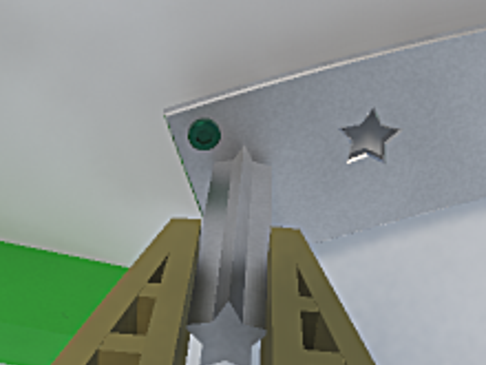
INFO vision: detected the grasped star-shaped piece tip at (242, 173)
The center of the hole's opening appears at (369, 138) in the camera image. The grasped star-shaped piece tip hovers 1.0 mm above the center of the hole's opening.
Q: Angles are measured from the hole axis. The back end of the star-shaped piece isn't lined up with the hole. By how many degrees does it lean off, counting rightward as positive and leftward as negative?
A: -4.1°

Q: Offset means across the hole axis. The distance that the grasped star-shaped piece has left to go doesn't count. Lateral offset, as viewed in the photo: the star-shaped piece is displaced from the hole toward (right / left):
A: Left

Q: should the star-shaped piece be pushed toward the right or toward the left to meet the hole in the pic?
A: toward the right

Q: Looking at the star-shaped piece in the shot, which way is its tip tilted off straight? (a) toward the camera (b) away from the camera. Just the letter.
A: b
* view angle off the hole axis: 29.0°
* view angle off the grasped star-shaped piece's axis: 21.3°
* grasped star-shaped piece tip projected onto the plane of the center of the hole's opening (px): (241, 170)
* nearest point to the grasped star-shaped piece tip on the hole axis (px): (370, 141)
